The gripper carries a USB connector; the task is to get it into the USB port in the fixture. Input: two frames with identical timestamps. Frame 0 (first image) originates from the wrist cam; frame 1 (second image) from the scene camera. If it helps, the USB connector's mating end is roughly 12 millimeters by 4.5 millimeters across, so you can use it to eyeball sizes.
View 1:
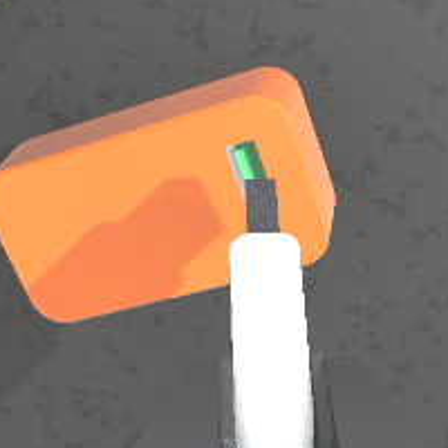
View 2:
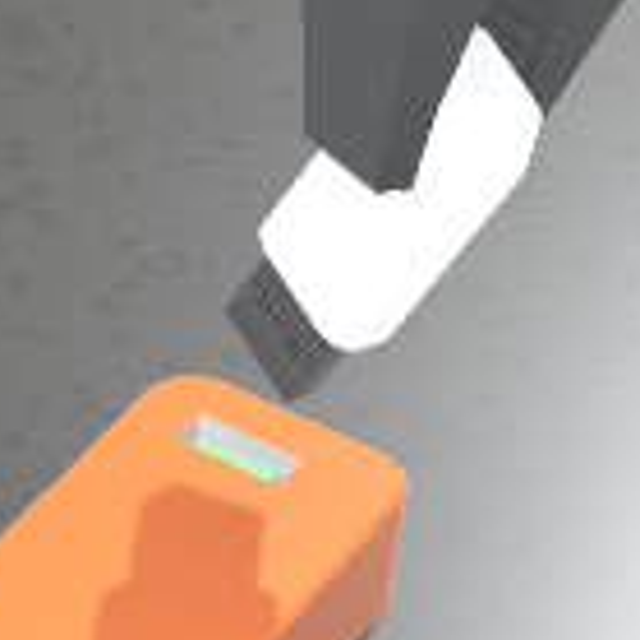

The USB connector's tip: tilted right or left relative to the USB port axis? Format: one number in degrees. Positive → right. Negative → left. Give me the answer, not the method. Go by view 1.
-16
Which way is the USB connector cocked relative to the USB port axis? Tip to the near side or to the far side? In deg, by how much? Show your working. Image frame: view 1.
Tip at (260, 206)
30 mm back along its center line: (270, 377)
If it were straight, that would be at (228, 309)
The difference has a component of 62.2 px to the far side
At about 6.65 px/mm, that's 62.2 / 6.65 = 9.4 mm
Its tail end leans asin(9.4 / 30) = 18° that way, so its tip points to the near side
Final answer: Near side, 18 degrees
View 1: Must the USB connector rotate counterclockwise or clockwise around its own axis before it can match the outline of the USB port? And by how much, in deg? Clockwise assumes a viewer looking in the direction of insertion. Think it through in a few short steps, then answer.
Across its tip, its midline runs from (245, 207) to (276, 205)
Matched to the USB port, that would run from (246, 210) to (275, 202)
So it's rolled about 19° clockwise
Final answer: Counterclockwise, 19 degrees
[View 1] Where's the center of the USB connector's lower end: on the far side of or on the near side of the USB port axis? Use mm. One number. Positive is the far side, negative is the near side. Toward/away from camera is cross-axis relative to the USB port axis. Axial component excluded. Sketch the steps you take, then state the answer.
View 1: tip at (260, 206), USB port at (252, 178)
View 2: tip at (268, 352), USB port at (239, 449)
Let g be the gap along the axis, d the offset away from view 1's camera, and s the offset to the right in view 1
s ≈ 2.6 mm
In view 1 it looks 3.4 mm out along the axis: 0.41 g + 0.91 d - 0.02 s = 3.4
In view 2 it looks 10.0 mm out along the axis: 0.77 g - 0.57 d + 0.29 s = 10.0
Solving: g = 11.1 mm, d = -1.2 mm
Final answer: -1.2
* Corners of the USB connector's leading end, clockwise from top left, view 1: (244, 178), (275, 176), (276, 232), (246, 233)
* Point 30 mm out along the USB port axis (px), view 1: (220, 268)
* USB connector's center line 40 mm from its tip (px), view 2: (459, 113)
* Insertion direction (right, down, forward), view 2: [-0.06, 0.73, 0.68]
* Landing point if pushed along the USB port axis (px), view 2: (258, 436)
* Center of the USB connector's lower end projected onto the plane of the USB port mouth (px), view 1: (270, 176)
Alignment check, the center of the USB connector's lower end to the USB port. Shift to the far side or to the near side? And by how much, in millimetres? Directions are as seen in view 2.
Near side, 2.4 mm
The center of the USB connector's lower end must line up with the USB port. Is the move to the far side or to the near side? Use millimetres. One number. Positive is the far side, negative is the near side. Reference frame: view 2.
-2.4
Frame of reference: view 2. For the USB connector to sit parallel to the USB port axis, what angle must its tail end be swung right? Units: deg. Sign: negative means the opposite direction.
-23
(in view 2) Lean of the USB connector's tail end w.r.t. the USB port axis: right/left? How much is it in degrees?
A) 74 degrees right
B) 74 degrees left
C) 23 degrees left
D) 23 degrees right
D
